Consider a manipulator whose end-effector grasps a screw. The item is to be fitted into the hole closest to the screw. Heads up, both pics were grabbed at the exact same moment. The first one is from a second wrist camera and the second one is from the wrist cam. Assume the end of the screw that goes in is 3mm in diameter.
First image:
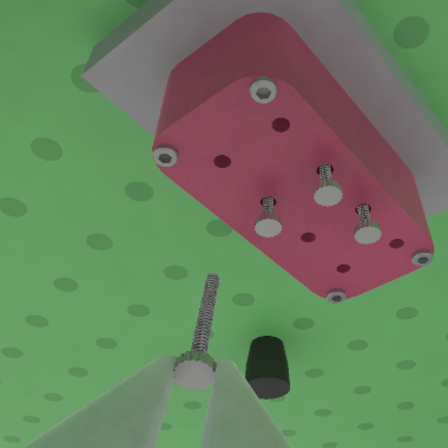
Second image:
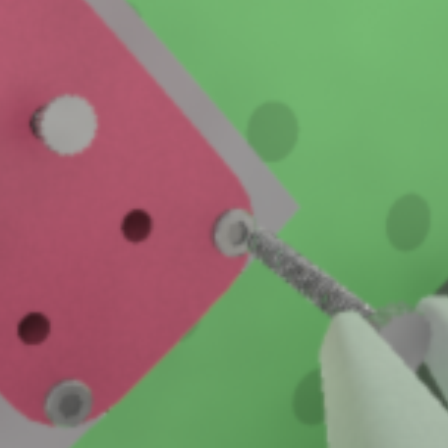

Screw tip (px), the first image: [213, 277]
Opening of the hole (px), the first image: [222, 161]
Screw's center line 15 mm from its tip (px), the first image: [203, 328]
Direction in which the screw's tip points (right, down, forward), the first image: [0.01, -0.46, 0.89]
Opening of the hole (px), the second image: [137, 225]
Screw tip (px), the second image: [256, 239]
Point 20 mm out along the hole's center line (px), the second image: [199, 243]
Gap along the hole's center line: 34.4 mm
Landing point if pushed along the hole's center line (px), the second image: [137, 210]
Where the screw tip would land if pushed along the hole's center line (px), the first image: [222, 167]

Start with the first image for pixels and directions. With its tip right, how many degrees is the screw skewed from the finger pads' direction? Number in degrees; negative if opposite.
0

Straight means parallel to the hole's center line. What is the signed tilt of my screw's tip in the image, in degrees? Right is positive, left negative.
4°

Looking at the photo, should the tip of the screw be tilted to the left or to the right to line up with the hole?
To the left.

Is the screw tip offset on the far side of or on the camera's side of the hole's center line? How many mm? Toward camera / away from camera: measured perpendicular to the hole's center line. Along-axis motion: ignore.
2.1 mm to the far side

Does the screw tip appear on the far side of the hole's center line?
Yes

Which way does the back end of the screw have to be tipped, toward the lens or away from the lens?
Away from the lens

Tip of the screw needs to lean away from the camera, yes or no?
No
